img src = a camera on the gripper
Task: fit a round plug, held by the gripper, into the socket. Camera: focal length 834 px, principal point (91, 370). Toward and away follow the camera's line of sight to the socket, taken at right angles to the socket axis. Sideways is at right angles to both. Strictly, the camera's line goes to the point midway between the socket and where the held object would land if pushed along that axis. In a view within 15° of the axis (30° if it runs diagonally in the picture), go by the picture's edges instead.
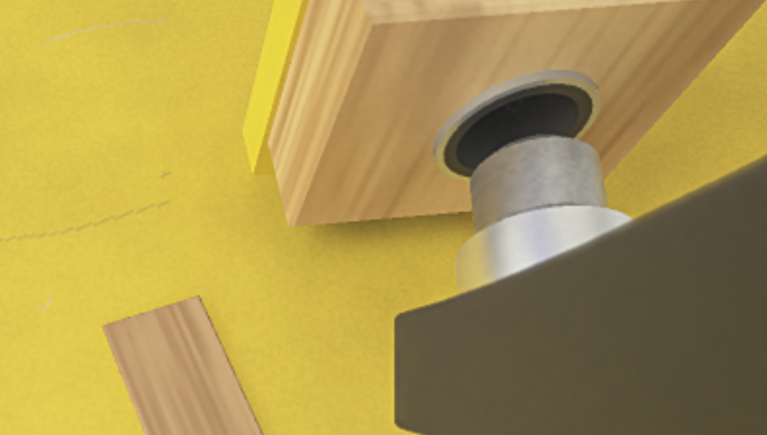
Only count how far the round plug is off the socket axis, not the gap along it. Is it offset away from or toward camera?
Toward
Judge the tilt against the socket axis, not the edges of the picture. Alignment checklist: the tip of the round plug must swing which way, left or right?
left
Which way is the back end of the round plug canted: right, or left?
It's canted left.
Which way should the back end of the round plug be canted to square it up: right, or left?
It should be canted right.
